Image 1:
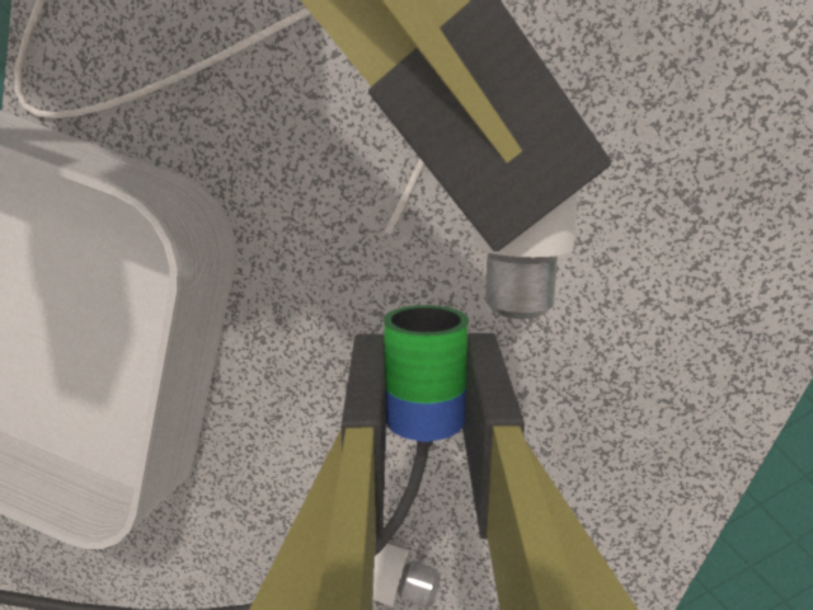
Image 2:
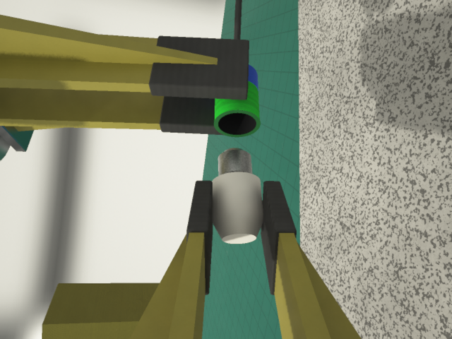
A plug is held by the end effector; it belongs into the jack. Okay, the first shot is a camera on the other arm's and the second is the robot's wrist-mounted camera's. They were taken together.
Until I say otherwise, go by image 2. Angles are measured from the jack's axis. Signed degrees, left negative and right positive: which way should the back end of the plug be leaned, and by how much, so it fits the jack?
-2°
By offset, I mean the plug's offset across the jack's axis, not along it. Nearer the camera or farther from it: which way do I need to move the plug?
Nearer the camera.
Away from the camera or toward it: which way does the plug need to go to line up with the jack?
toward
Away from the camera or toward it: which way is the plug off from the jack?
away
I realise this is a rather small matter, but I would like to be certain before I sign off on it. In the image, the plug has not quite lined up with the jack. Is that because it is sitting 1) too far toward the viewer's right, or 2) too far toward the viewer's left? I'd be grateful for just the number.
2
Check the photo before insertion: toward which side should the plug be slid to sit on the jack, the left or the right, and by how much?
The right, 1.3 mm
